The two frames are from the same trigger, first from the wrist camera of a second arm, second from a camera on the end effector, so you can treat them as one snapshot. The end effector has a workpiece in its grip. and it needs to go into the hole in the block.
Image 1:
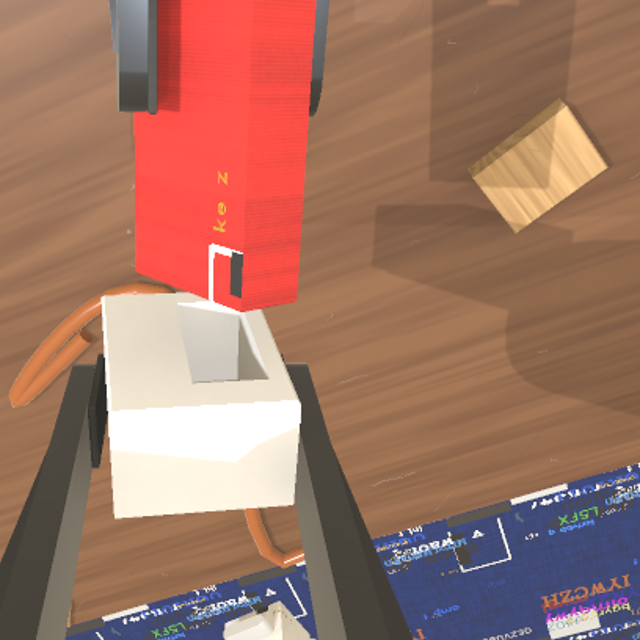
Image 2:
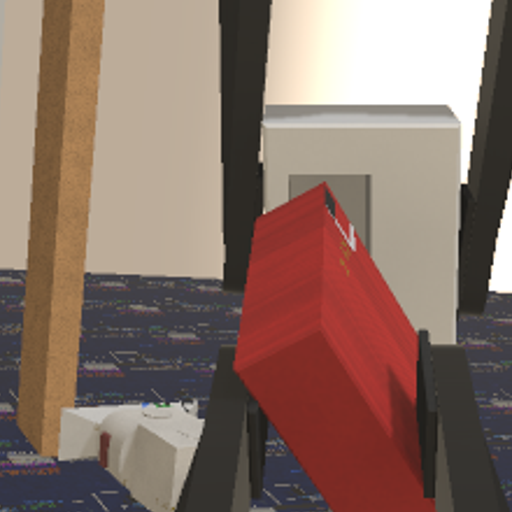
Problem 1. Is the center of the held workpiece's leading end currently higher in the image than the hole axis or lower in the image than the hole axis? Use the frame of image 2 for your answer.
higher
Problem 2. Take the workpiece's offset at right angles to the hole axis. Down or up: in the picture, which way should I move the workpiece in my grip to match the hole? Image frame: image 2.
down
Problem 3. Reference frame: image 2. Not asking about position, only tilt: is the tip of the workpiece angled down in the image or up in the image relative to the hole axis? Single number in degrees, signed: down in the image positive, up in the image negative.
-8.9
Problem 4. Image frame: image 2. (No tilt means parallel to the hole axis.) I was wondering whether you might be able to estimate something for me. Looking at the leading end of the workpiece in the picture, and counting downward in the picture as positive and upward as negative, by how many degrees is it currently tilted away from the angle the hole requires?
-8.9°
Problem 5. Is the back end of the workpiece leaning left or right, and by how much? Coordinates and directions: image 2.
Left, 2.0°
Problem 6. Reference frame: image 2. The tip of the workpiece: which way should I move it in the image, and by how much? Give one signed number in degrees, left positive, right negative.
2.0°
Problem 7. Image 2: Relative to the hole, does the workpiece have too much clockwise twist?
No.
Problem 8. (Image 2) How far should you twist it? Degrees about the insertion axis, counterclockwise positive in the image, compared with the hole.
-29.6
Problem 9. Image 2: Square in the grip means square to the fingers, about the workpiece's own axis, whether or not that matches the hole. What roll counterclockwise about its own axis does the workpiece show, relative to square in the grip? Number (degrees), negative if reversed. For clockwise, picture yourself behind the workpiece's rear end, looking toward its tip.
+29.6
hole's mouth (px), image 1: (218, 338)
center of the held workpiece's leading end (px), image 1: (212, 287)
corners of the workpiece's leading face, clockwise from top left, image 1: (135, 273), (188, 265), (296, 302), (240, 313)
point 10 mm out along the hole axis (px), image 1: (219, 285)
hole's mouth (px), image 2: (330, 273)
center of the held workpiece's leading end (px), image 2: (341, 281)
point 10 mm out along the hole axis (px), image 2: (332, 291)
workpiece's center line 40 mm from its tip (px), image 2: (342, 420)
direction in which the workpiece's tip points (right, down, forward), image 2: [-0.04, -0.51, 0.86]
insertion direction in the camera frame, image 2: [-0.07, -0.38, 0.92]
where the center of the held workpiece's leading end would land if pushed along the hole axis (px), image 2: (339, 263)
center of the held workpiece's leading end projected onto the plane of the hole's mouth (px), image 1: (211, 342)
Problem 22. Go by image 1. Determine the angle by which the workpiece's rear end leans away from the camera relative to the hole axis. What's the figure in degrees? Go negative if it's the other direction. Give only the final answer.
+9.1
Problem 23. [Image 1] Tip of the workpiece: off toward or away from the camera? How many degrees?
Toward, 9.1°
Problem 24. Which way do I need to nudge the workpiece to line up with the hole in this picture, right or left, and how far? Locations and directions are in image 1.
Right, 1.2 mm
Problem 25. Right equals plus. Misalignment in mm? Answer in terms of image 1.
-1.2 mm
